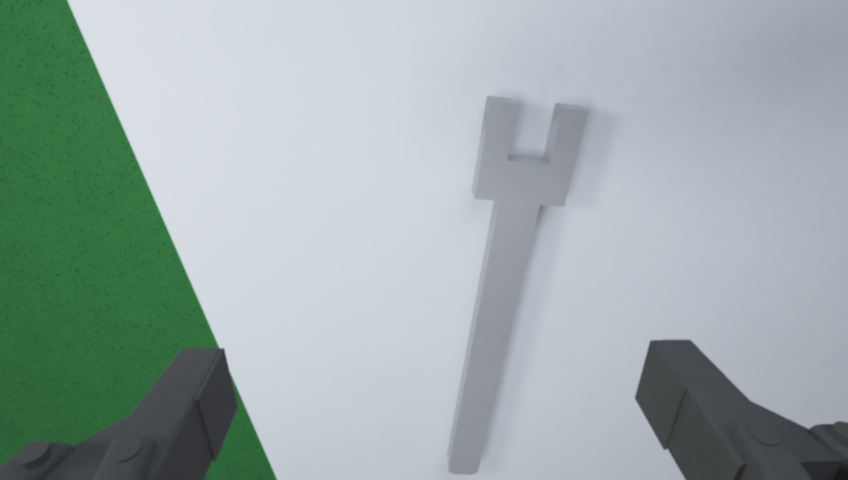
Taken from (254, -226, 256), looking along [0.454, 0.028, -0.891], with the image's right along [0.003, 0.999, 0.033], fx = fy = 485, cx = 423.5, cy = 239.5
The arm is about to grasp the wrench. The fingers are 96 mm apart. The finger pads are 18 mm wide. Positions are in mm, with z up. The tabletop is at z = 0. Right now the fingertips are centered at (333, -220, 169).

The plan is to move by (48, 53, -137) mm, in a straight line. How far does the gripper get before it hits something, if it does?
All the way

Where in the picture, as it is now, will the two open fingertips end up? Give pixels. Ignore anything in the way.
(431, 261) and (609, 258)

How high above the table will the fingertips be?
32 mm
